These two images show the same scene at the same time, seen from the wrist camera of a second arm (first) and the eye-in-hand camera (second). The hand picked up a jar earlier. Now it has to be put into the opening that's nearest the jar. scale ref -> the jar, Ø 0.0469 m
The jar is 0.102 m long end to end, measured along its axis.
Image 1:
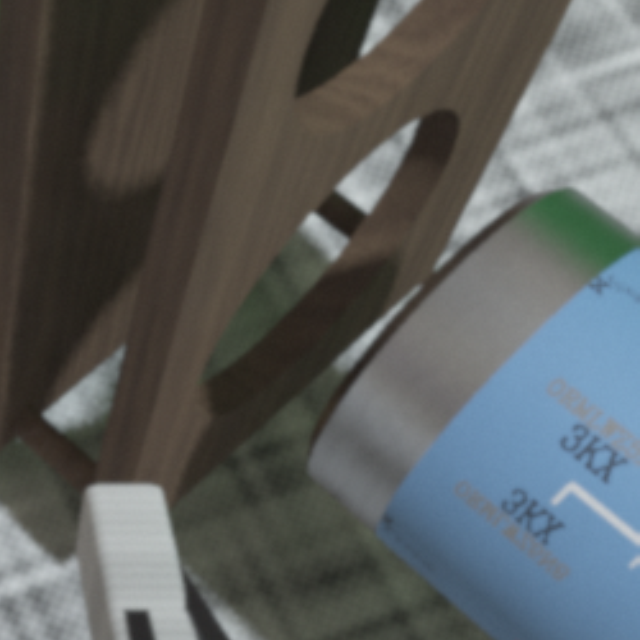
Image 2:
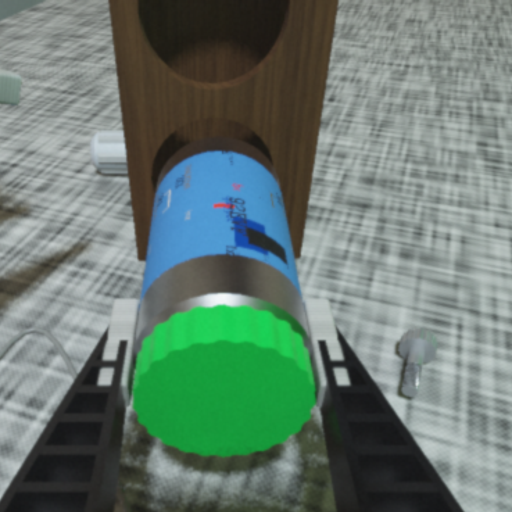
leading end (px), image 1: [429, 330]
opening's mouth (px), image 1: [325, 272]
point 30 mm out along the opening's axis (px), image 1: [510, 415]
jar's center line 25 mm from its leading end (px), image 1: [586, 458]
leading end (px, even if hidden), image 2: [218, 194]
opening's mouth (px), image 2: [212, 178]
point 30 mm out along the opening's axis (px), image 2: [216, 219]
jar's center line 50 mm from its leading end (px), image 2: [220, 274]
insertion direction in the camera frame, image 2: [-0.04, -0.70, 0.71]
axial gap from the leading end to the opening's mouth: 15 mm
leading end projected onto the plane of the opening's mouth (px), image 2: [216, 174]
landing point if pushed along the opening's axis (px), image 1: [335, 258]
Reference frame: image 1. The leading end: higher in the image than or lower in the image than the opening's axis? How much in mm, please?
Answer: higher, 2 mm
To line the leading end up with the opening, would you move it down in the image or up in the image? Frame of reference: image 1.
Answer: down
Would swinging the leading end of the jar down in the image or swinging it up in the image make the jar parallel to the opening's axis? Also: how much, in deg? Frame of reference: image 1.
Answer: down, 1°
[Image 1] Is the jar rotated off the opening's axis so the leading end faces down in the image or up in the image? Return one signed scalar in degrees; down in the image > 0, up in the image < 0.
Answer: -1
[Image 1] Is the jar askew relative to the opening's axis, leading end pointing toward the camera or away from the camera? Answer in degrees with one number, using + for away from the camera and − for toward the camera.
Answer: 2
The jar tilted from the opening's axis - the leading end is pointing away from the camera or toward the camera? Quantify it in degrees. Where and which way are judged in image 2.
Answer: away, 1°
